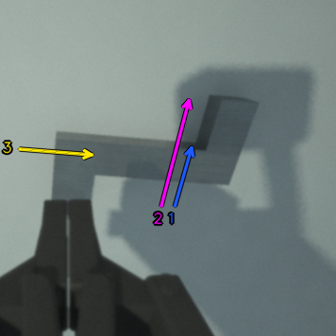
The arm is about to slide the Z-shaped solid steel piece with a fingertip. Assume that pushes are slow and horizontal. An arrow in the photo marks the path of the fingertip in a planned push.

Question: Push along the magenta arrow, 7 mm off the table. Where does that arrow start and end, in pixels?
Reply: From (161, 205) to (189, 100)

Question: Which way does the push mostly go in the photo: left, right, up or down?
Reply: up

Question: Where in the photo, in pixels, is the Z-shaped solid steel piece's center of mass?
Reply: (142, 158)

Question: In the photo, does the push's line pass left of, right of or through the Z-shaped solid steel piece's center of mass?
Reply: Right of it

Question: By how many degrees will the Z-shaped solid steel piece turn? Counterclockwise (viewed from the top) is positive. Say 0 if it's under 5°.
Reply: 42
